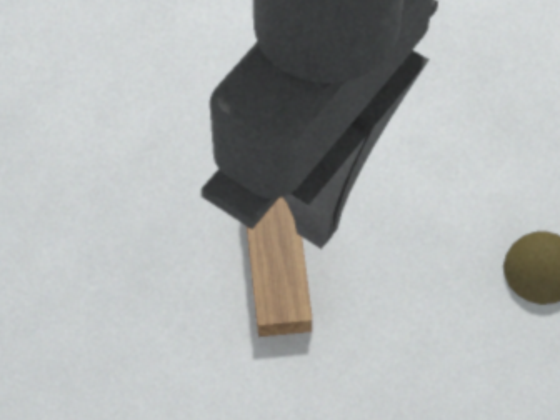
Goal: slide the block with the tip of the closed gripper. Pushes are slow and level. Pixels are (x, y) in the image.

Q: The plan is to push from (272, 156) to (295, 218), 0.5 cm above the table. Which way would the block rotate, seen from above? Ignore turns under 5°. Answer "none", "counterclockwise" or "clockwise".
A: clockwise

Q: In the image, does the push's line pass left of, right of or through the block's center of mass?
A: Right of it

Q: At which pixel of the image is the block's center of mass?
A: (277, 262)

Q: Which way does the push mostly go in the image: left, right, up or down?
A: down
